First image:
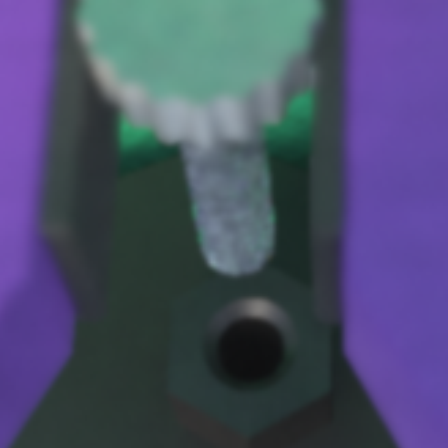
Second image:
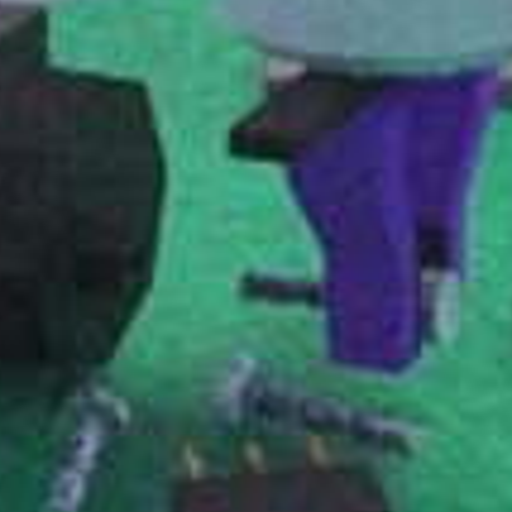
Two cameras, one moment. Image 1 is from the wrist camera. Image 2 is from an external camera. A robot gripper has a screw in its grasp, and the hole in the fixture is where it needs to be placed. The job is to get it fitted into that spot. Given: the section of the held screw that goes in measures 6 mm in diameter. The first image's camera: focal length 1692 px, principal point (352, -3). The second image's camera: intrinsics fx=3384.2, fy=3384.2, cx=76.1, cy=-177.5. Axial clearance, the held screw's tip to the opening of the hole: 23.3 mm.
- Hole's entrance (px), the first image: (250, 344)
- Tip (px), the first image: (238, 240)
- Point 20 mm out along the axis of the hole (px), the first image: (236, 267)
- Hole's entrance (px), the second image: (139, 263)
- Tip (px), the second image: (244, 285)
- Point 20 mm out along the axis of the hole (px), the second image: (230, 277)
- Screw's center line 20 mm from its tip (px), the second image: (337, 296)
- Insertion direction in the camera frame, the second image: [-0.89, -0.08, 0.44]
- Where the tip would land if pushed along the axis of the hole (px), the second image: (139, 268)
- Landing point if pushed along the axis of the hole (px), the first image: (253, 333)
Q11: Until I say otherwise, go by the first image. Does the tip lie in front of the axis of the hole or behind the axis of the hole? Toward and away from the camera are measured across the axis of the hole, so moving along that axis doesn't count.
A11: Behind
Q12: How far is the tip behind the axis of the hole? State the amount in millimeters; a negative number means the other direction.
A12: 1.0
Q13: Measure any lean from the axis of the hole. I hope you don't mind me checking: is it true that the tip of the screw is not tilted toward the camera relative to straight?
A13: Yes
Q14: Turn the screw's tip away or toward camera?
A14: toward
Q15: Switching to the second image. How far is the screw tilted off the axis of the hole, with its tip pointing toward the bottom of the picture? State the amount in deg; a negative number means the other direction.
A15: 2
